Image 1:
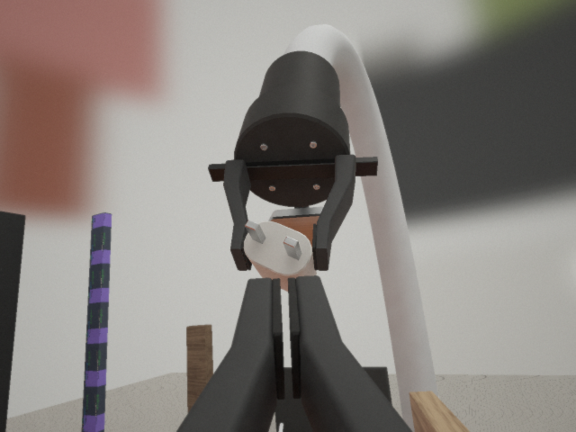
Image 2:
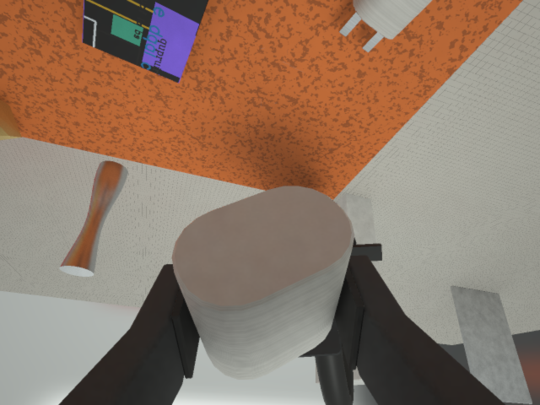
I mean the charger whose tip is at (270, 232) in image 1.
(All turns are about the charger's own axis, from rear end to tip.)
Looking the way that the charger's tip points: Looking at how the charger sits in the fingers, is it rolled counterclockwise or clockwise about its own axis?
counterclockwise
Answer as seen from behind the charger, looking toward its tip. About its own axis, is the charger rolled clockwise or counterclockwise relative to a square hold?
counterclockwise
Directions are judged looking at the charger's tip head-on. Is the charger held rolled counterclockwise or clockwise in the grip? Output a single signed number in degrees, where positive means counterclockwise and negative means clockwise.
-25
